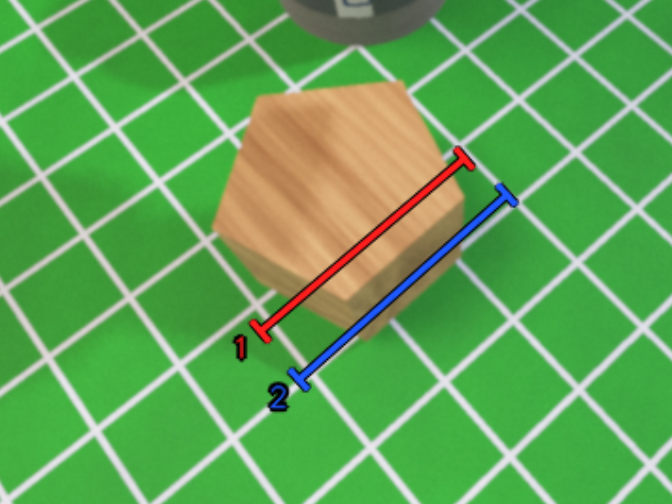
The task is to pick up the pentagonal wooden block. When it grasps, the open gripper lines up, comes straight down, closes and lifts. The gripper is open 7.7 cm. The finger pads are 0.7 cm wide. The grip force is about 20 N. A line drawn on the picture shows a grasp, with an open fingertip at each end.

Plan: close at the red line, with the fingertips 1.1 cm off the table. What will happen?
It's held firmly, and lifts cleanly.
